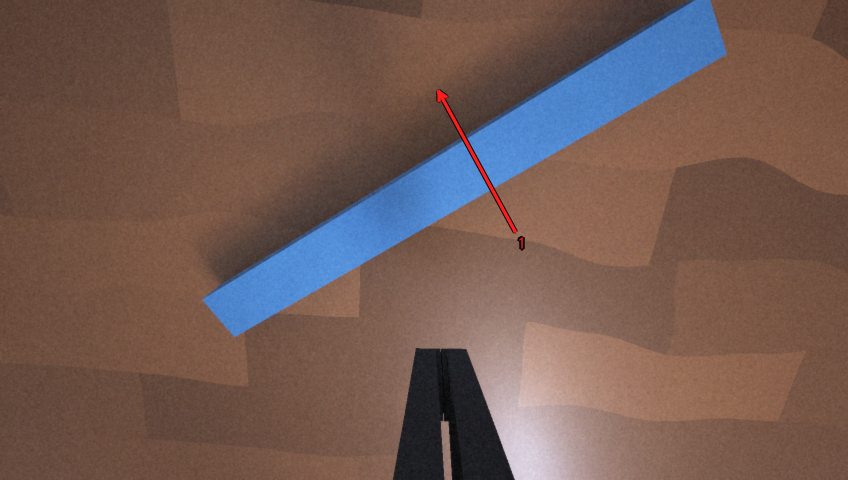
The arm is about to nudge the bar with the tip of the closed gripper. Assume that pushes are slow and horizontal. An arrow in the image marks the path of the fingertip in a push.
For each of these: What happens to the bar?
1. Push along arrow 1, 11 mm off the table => It slides, and turns counterclockwise by about 25° (seen from above).
